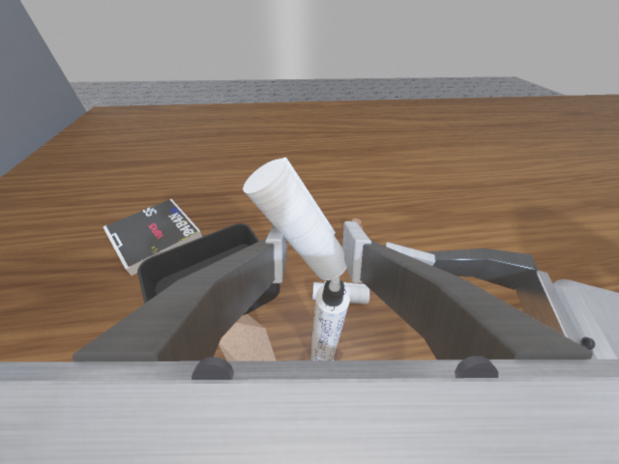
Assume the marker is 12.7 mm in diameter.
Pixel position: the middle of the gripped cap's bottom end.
(331, 264)
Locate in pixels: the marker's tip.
(336, 278)
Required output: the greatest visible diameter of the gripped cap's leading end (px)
36 px
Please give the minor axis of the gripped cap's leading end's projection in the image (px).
26 px
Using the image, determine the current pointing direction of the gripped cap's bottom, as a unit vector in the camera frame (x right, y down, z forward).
[0.48, 0.64, 0.60]
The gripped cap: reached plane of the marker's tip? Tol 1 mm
No
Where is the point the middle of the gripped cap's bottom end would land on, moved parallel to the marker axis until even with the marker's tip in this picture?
(329, 277)
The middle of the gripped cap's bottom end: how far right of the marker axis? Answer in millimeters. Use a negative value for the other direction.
-3.2
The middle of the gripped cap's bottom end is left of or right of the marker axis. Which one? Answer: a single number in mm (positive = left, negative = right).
+3.2
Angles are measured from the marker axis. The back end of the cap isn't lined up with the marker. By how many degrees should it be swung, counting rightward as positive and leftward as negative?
+30°
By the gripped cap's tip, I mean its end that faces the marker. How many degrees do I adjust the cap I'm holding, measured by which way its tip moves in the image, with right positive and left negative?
-30°
